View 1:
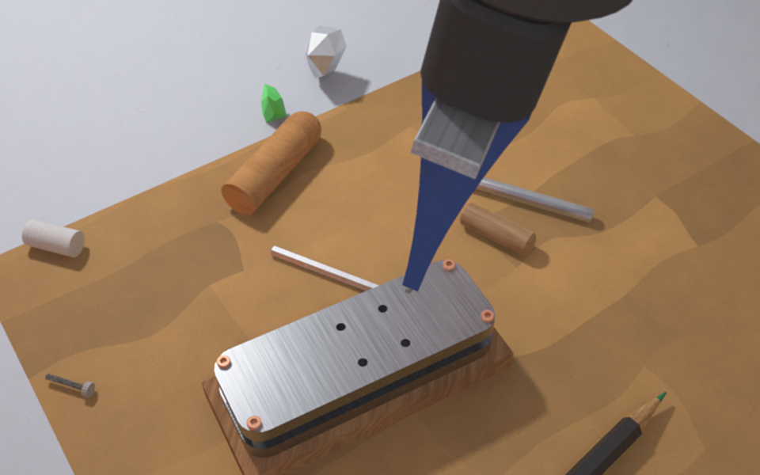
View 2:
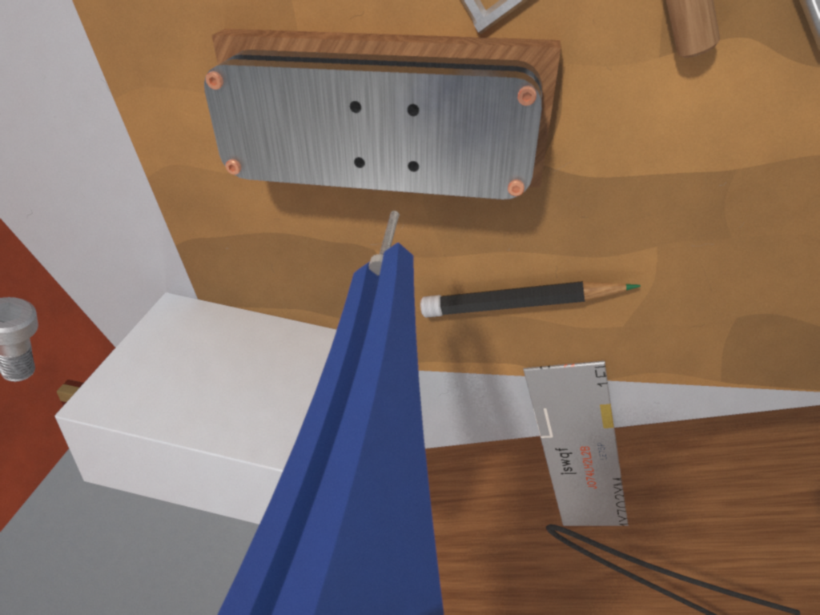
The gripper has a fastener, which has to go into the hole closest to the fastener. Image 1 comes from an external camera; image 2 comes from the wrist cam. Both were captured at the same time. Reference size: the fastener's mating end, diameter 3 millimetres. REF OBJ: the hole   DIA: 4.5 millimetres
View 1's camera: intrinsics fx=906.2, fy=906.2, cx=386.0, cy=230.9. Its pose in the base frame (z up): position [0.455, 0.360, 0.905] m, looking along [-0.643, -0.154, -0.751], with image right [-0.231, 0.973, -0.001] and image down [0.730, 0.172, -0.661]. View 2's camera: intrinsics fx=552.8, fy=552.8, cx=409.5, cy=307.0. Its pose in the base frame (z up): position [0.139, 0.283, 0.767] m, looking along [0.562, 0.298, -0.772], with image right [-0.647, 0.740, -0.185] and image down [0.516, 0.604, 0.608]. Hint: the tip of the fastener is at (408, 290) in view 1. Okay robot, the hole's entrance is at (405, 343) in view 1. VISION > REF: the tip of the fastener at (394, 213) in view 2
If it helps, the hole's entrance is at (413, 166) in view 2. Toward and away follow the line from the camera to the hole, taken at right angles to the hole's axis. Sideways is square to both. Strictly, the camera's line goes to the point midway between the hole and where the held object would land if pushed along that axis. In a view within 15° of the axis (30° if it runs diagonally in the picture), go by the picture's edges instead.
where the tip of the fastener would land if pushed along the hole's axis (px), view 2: (415, 166)
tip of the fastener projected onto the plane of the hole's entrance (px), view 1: (407, 342)
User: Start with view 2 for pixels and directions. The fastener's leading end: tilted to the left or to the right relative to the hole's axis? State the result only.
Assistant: left
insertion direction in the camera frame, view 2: [0.19, -0.61, 0.77]
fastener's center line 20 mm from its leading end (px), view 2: (382, 259)
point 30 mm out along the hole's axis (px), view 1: (406, 302)
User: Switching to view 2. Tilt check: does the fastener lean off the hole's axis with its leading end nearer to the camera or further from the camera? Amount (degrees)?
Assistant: nearer, 15.3 deg
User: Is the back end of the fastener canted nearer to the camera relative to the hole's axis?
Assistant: no
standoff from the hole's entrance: 38 mm
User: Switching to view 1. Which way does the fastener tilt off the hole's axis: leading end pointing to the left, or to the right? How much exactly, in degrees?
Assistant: Hard to tell from this view: probably between 34.0 deg left and 11.0 deg right. A closer look or another angle would help.
